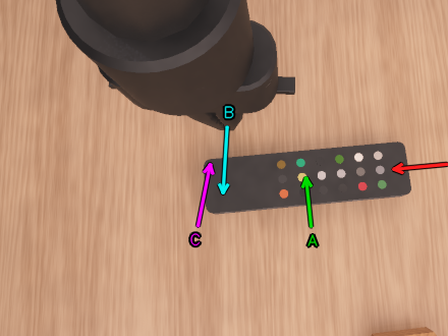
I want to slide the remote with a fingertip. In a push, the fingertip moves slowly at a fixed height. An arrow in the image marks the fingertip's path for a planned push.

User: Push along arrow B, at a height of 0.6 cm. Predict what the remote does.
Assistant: It slides, and turns counterclockwise by about 20° (seen from above).
